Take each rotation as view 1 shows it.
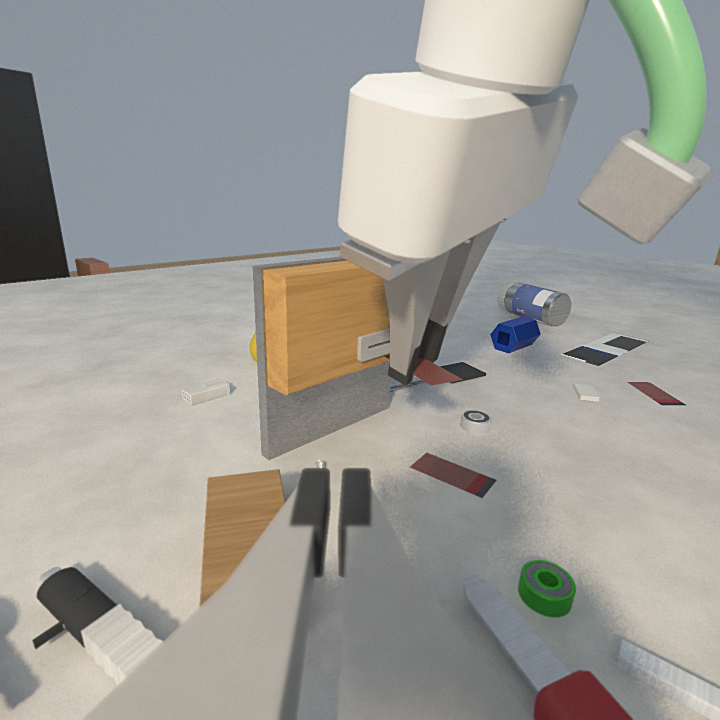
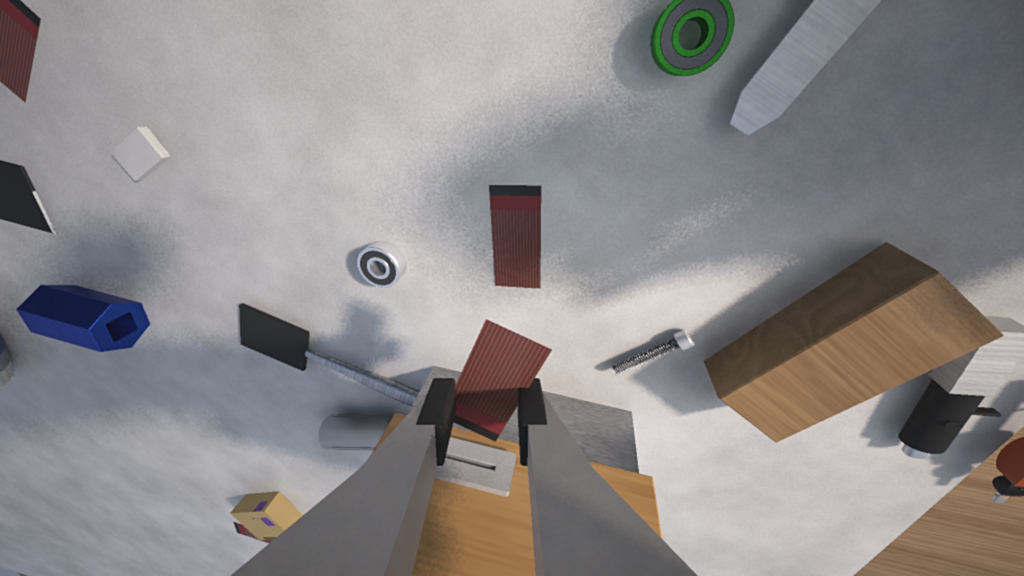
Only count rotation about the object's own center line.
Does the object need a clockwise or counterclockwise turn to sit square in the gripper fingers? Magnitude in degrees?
counterclockwise, 13°
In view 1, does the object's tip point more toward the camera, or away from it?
away
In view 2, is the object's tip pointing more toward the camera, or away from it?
away
